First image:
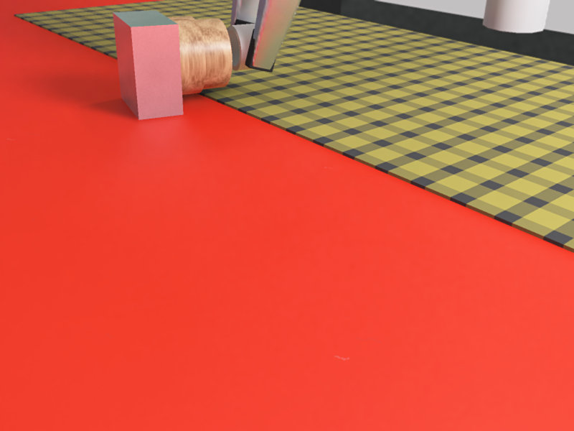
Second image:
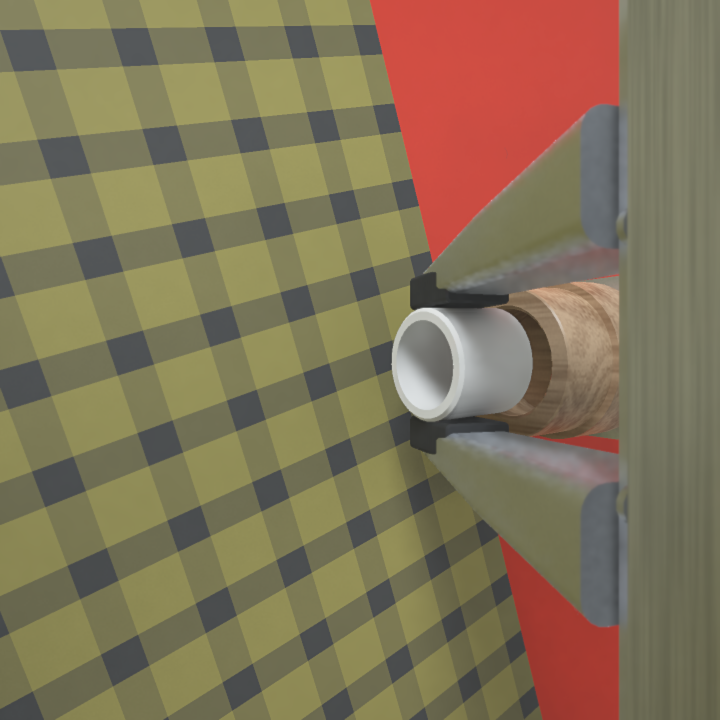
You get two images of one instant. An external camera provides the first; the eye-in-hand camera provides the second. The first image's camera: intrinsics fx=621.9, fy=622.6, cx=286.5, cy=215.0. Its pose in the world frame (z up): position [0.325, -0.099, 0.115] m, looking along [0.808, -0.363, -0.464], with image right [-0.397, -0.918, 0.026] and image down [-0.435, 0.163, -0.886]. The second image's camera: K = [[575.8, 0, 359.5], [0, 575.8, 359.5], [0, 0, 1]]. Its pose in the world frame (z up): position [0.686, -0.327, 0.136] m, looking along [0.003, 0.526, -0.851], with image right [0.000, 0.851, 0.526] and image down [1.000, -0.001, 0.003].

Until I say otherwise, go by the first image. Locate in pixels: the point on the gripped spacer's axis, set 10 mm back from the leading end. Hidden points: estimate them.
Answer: x=248, y=46
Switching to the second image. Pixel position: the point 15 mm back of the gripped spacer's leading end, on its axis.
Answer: x=446, y=363
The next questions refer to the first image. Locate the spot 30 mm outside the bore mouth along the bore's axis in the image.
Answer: x=266, y=49
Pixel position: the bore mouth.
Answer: x=220, y=53
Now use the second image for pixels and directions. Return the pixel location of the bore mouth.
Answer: x=506, y=362
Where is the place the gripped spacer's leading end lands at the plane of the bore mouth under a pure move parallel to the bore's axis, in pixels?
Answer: x=512, y=359
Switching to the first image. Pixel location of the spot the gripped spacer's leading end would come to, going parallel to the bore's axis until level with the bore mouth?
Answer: x=220, y=49
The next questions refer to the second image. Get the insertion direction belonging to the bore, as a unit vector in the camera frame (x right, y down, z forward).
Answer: [0.85, -0.04, 0.53]
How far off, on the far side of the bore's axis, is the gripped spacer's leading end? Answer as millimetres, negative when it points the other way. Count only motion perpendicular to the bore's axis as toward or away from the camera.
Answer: -2.4
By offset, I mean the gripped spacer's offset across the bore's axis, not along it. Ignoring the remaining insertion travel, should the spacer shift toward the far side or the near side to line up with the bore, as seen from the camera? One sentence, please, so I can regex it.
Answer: It should shift toward the far side.
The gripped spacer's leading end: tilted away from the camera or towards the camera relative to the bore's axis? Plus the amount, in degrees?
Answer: 0.7° away
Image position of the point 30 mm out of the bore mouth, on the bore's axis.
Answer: x=415, y=367
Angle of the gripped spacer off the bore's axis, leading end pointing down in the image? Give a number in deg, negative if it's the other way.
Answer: -0.6
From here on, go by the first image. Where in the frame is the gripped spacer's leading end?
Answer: x=233, y=48
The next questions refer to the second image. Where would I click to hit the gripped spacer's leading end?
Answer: x=491, y=360
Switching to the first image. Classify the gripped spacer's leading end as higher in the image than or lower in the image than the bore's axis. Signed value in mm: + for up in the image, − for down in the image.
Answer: 2.1
